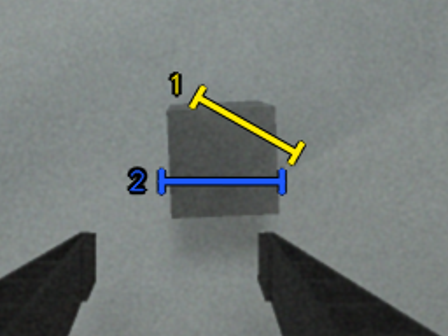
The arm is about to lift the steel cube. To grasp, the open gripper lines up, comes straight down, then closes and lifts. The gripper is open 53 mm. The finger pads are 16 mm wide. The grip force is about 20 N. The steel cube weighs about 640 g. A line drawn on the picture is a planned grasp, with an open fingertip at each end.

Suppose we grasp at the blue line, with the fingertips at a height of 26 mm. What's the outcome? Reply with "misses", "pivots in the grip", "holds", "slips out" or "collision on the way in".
holds
